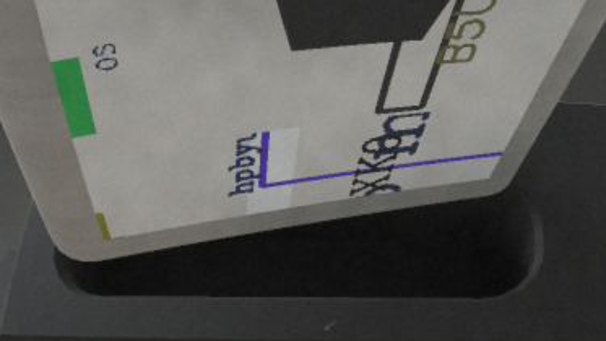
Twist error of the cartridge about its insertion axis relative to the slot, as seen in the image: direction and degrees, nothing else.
counterclockwise 16.9°
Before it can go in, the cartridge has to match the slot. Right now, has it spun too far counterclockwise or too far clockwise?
counterclockwise
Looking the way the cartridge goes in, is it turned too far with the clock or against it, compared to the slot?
Against it
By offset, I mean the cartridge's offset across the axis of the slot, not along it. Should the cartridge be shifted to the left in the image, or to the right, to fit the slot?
It should be shifted to the left.
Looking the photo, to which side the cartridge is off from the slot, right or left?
Right
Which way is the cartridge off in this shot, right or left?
It's off to the right.
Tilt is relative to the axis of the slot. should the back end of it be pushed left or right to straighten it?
left
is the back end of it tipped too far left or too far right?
right
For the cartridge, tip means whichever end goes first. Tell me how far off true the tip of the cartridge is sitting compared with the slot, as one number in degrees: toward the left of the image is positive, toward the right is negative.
10.3°
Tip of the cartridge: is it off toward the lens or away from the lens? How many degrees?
Away from the lens, 3.1°
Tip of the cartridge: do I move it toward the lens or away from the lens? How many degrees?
Toward the lens, 3.1°
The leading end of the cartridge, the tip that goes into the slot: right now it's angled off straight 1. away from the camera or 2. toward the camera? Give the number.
1
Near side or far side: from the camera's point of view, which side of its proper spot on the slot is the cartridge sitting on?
Far side
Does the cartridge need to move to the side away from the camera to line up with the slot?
No
